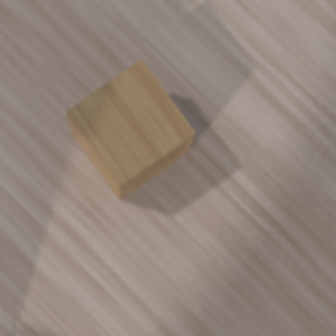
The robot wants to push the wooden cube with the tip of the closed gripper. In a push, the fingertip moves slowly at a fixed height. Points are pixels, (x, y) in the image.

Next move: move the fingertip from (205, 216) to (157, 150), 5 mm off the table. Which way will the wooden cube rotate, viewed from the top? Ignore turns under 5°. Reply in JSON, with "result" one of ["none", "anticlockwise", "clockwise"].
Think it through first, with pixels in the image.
In the image, it goes mostly up.
The center of mass is at (130, 132). Projected to the push's height, it's at (130, 138).
The push's line passes right of the center of mass.
Pushing up, right of the center of mass, turns it counterclockwise.
Answer: {"result": "anticlockwise"}
